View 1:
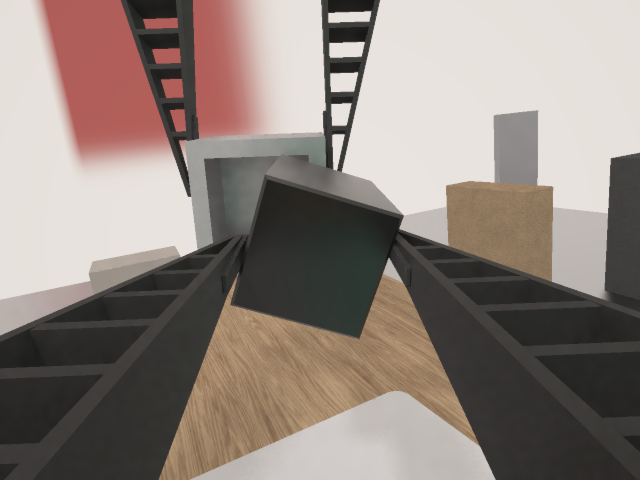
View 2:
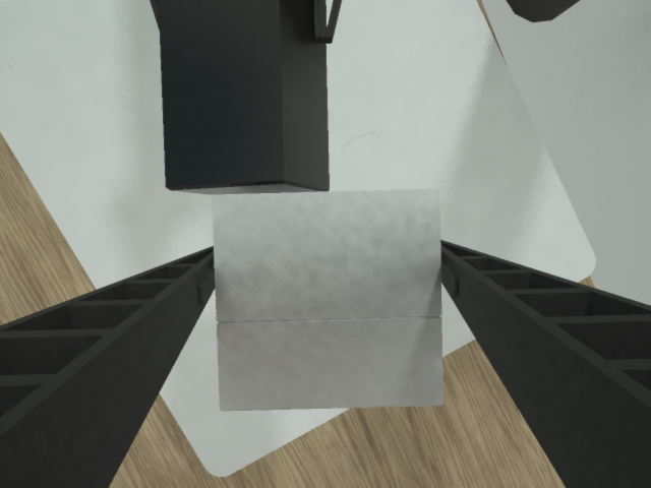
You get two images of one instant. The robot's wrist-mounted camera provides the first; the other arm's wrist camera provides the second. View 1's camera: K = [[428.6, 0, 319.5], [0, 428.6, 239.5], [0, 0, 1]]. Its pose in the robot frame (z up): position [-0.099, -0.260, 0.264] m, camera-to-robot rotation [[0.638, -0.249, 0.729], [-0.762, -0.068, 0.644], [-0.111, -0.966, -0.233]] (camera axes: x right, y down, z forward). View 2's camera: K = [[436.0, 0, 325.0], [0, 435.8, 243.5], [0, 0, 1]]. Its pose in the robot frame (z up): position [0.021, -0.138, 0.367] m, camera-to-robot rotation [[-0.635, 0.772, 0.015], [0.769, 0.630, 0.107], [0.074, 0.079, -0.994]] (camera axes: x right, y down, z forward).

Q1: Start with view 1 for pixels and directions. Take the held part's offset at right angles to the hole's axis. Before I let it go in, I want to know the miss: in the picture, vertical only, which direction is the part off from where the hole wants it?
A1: Down
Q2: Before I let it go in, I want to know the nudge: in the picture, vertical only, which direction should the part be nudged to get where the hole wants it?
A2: Up
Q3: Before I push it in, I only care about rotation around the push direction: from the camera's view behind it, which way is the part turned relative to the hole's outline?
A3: Clockwise
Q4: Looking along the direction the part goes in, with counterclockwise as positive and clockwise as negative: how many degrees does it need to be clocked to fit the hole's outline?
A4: 19°
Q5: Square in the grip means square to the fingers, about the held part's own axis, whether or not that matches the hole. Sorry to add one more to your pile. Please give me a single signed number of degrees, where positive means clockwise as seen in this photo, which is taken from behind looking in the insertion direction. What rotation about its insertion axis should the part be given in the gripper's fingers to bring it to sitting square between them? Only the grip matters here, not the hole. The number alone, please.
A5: -19
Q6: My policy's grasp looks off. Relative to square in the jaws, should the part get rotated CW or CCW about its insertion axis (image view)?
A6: CCW
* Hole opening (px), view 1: (260,208)
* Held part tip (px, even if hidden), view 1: (313,210)
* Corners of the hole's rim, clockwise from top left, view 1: (203,158), (308,154), (312,254), (214,258)
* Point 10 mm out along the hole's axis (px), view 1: (257,213)
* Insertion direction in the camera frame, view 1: [-0.02, -0.27, 0.96]
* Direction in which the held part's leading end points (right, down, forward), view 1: [-0.02, -0.27, 0.96]
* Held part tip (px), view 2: (254,191)
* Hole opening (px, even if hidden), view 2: (325,199)
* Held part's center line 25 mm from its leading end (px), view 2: (251,106)
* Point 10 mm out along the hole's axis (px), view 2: (324,164)
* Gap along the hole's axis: 2.8 mm
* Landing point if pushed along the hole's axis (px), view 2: (254,201)
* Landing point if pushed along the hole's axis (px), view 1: (313,209)
